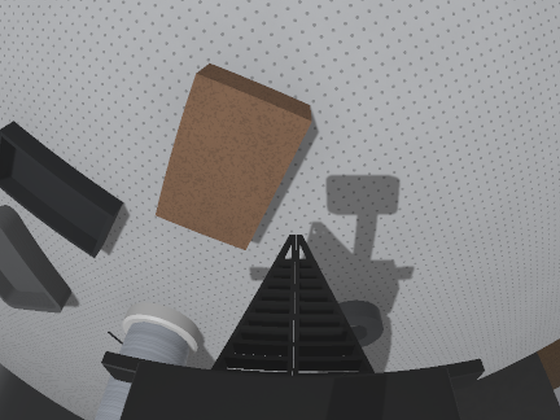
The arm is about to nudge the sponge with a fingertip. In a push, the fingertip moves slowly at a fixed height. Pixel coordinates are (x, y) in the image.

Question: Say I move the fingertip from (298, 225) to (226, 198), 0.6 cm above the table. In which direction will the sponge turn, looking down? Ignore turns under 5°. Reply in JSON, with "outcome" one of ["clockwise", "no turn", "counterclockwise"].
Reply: {"outcome": "clockwise"}
